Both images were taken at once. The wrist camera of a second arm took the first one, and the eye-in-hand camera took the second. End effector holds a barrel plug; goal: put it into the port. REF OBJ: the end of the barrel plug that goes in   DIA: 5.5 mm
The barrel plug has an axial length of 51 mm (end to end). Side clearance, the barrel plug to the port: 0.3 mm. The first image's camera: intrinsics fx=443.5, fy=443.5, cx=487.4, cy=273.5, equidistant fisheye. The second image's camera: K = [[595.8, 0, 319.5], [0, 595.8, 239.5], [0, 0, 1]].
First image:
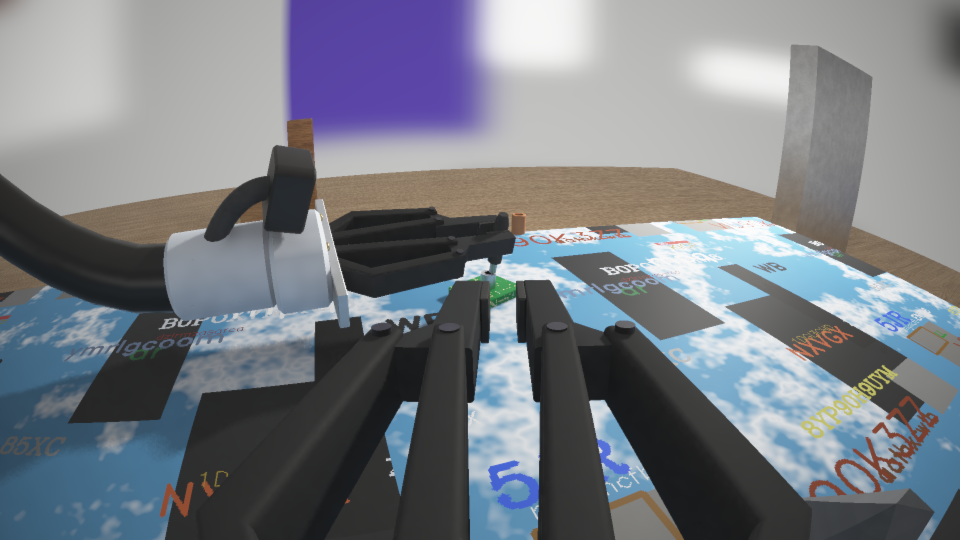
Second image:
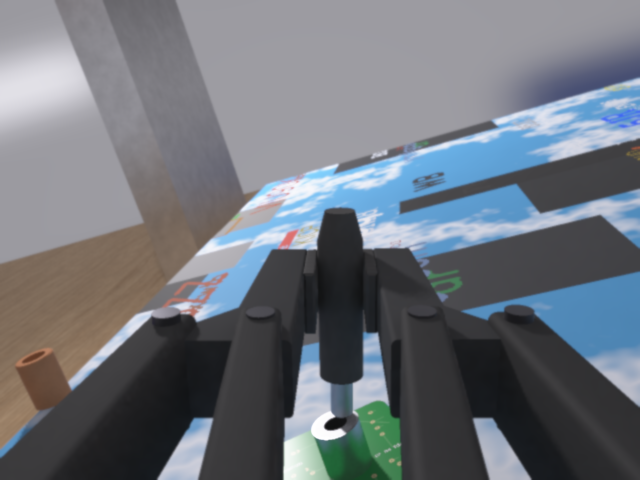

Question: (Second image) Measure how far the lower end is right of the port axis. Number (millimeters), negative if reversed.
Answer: 2

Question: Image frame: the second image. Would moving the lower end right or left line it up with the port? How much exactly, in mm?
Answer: 2 mm left

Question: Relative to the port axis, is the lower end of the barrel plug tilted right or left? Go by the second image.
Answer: Left

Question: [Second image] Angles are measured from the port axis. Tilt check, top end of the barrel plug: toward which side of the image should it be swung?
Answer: Left

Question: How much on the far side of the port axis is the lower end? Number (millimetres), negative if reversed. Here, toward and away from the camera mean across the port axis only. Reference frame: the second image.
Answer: 2

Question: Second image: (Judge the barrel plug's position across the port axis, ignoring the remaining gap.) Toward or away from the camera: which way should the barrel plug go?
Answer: Toward the camera
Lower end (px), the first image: [492, 272]
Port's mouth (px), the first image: [488, 272]
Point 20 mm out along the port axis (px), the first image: [489, 248]
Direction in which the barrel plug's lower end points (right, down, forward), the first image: [-0.15, 0.79, 0.59]
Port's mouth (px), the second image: [335, 423]
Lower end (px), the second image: [341, 414]
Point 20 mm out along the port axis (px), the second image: [310, 352]
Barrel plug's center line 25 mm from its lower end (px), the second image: [340, 320]
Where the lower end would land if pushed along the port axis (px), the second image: [342, 416]
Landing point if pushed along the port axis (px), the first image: [492, 273]
